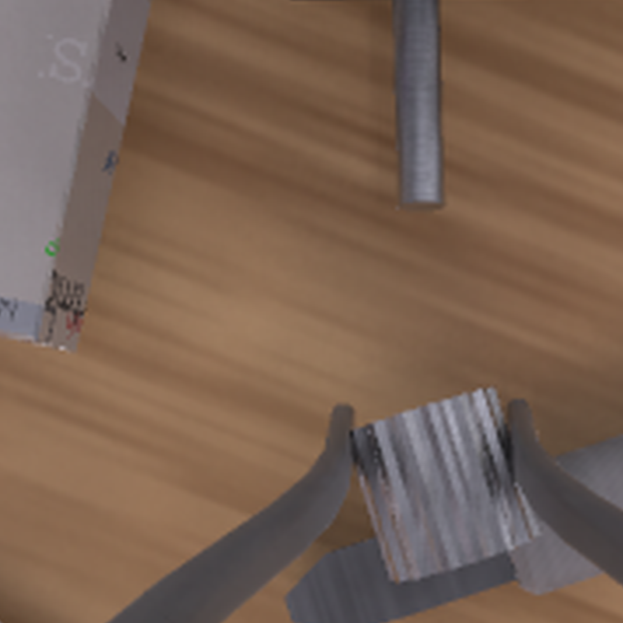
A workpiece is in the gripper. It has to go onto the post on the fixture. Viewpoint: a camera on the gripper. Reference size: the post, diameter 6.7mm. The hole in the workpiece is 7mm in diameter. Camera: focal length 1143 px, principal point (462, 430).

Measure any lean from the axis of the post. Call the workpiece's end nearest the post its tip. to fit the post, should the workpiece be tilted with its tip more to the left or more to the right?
right
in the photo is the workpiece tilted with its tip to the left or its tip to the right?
left
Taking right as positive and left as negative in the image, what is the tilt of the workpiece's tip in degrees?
-16°
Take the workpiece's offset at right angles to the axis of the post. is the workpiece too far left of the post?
yes
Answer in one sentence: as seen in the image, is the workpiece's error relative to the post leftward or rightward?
Its error is leftward.
